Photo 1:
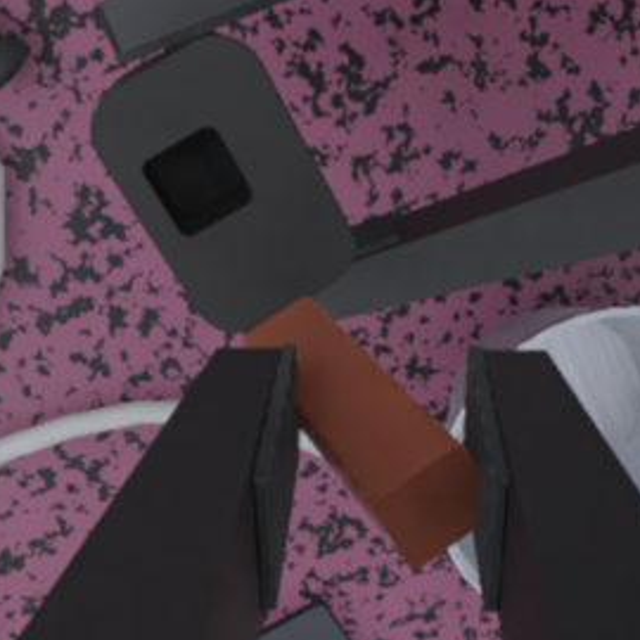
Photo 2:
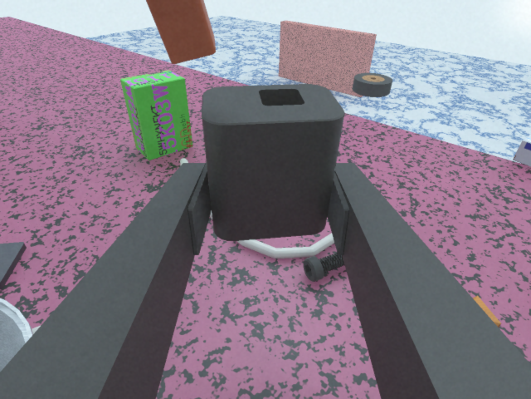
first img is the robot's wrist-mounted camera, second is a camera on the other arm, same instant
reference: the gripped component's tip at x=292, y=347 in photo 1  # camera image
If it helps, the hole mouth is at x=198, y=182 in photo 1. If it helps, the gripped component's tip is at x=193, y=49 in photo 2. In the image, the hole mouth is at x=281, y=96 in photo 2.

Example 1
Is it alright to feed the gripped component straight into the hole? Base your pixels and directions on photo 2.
Not yet. Swing the gripped component's back end 12 degrees right and 10 degrees away from the camera, pivoting on its tip. Move the gripped component 21 mm right and 1 mm away from the camera. Then slide it straight in.
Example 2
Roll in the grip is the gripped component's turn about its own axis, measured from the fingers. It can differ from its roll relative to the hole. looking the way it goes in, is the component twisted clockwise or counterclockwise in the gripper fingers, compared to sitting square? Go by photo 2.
counterclockwise
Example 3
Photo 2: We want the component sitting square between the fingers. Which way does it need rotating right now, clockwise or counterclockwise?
It needs rotating clockwise, by 26°.
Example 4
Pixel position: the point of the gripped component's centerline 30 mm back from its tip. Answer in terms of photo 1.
x=396, y=463
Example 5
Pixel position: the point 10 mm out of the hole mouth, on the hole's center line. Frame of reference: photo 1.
x=200, y=195
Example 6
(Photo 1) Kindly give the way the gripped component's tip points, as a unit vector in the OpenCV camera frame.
[-0.43, -0.47, 0.77]
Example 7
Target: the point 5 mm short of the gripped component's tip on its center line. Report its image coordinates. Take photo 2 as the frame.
x=185, y=27
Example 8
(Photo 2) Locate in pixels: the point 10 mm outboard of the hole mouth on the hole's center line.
x=282, y=56
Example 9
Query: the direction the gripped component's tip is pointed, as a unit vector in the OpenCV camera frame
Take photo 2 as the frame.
[0.18, 0.64, 0.74]
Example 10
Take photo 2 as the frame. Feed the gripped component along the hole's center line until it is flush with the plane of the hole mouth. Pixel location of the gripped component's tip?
x=198, y=99
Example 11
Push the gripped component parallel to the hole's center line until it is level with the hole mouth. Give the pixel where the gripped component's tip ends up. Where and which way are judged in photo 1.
x=282, y=320
